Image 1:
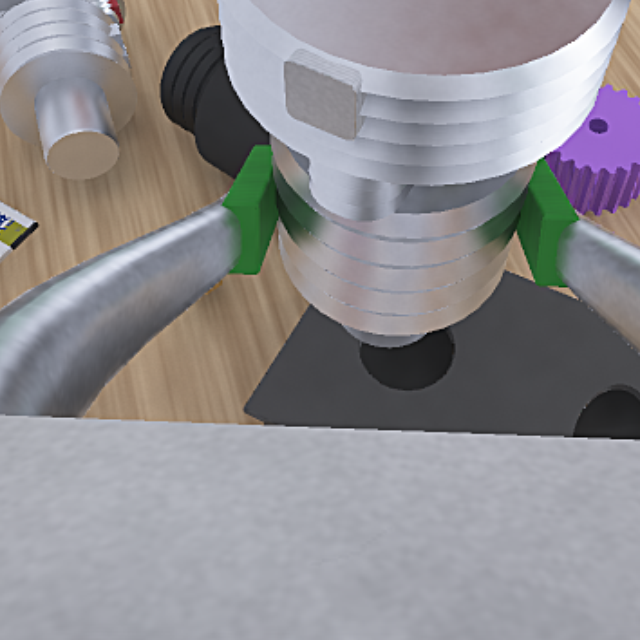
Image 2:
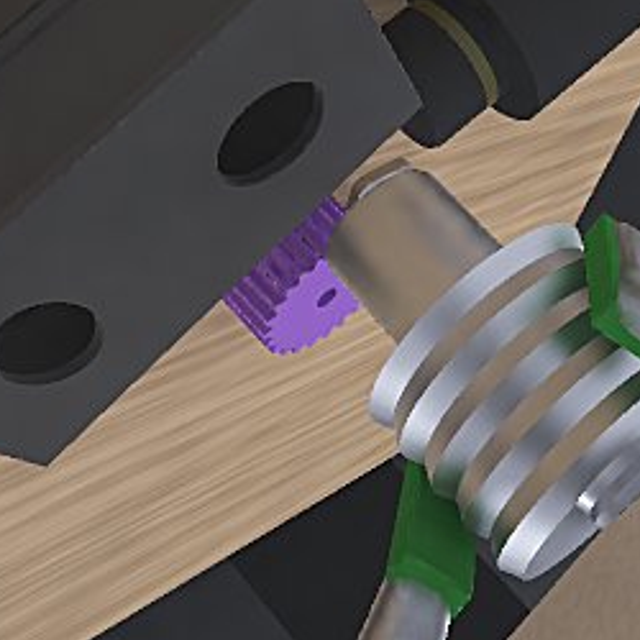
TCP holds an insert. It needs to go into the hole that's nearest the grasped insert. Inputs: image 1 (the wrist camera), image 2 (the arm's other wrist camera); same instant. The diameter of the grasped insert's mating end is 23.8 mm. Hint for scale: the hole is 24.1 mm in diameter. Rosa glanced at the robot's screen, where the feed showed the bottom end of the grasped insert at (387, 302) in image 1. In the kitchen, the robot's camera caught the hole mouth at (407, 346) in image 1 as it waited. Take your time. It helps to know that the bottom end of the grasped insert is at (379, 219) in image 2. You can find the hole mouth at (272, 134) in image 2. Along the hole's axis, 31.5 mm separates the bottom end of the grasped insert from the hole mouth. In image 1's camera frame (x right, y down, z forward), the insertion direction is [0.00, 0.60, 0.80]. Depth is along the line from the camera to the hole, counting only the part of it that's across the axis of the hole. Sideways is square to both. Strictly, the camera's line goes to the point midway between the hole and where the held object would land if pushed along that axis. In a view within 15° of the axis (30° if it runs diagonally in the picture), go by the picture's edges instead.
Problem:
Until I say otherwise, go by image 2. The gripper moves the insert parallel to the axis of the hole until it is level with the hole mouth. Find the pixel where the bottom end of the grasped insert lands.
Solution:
(266, 110)
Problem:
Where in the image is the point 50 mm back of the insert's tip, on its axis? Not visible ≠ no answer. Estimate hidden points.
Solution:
(577, 431)
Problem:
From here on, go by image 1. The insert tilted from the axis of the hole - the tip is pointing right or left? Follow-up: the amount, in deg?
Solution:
Left, 3 degrees
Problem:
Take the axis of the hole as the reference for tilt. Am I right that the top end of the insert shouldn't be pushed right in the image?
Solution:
Yes
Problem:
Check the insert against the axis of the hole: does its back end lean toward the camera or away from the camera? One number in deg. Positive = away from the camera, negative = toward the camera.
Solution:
0
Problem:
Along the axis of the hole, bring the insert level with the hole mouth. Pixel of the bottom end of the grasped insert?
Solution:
(386, 366)
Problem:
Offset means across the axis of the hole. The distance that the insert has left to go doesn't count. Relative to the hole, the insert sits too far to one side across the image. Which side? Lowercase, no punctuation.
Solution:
left
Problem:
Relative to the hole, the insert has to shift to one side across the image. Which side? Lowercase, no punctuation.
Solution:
right
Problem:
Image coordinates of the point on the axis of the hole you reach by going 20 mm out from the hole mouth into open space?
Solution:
(408, 306)
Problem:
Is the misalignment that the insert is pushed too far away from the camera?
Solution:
No
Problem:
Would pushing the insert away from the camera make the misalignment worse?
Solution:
No
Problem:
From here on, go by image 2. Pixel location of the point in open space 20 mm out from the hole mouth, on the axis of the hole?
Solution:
(340, 201)
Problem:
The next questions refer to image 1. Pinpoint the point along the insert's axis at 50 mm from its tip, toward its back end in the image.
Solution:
(402, 155)
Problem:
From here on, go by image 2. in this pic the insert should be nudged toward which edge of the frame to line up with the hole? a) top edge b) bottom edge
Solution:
b
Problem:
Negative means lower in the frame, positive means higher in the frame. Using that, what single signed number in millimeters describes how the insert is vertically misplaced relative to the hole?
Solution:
+2.5 mm
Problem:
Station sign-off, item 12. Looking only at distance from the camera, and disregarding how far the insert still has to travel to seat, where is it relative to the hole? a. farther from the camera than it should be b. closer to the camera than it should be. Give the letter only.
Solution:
b
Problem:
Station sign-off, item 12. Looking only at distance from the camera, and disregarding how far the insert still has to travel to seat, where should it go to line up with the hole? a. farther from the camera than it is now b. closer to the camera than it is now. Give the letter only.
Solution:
a
